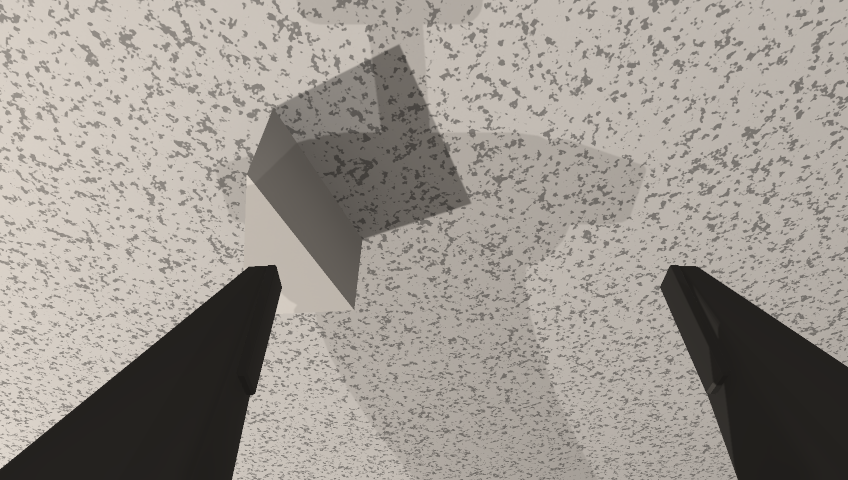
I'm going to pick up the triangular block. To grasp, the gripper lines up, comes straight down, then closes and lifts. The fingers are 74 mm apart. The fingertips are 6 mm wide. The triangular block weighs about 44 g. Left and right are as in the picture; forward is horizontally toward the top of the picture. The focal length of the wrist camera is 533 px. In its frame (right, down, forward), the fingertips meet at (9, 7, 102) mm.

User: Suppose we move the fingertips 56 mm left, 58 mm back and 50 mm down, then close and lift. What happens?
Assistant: The fingers miss it, and close on air.

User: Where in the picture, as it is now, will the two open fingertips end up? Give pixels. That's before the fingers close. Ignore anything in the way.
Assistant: (171, 284) and (393, 283)

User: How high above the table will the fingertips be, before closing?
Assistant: 41 mm

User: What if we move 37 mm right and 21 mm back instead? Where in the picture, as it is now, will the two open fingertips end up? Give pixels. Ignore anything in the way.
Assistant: (467, 341) and (802, 340)

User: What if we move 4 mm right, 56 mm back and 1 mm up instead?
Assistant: (332, 423) and (613, 422)
